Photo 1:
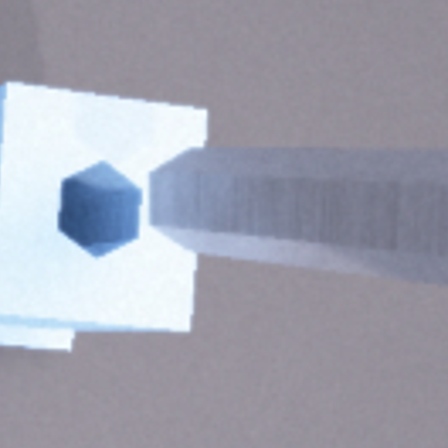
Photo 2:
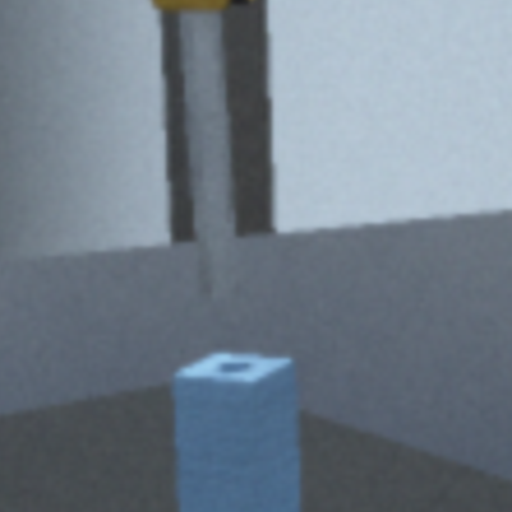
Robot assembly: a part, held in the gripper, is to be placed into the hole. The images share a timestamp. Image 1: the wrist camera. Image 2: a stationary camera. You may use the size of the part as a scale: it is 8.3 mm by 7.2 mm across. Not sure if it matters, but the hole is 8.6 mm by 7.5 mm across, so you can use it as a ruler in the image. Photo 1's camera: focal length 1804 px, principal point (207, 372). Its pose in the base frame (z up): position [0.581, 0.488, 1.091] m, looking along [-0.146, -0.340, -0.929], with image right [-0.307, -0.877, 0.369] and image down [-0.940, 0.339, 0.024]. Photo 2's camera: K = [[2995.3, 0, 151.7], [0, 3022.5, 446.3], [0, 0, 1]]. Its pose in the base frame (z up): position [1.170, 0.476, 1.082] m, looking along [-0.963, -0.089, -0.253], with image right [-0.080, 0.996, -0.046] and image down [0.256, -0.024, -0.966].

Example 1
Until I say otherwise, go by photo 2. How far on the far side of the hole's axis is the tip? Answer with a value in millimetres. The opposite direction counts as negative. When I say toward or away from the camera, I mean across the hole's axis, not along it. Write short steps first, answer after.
Photo 2: tip at (219, 297), hole at (234, 367)
Photo 1: tip at (188, 199), hole at (100, 209)
Let g be the gap along the axis, d the offset away from photo 2's camera, and s the offset to the right in photo 2
s ≈ -2.4 mm
In photo 2 it looks 14.3 mm out along the axis: 0.97 g + 0.23 d = 14.3
In photo 1 it looks 0.5 mm across the axis (down is positive): 0.98 d + 0.2 s = 0.5
Solving: g = 14.5 mm, d = 1.0 mm
=> 1.0

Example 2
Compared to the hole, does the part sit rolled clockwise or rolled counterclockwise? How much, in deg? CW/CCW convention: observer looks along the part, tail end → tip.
5° counterclockwise

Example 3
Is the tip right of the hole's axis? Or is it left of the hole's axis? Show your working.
Tip at (219, 297), hole at (234, 367)
Gap along the axis ≈ 14.4 mm
Pushed straight in, it lands at (222, 366)
Its miss has a component of 11.9 px left
Scale that way ≈ 4.89 px/mm
Offset = 11.9 / 4.89 = 2.4 mm
=> left

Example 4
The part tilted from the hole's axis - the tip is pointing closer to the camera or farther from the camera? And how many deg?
7° closer

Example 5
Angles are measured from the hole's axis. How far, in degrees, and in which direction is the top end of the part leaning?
2° to the left

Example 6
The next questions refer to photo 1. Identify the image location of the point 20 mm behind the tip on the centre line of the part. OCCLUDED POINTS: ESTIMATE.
(311, 207)

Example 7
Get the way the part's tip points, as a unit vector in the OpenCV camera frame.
[-0.43, -0.12, 0.89]

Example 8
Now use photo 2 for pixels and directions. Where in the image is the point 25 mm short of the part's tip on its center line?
(211, 173)

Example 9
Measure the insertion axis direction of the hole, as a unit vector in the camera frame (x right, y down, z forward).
[0.05, 0.97, 0.25]

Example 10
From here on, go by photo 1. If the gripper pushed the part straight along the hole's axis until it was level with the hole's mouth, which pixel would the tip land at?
(129, 210)
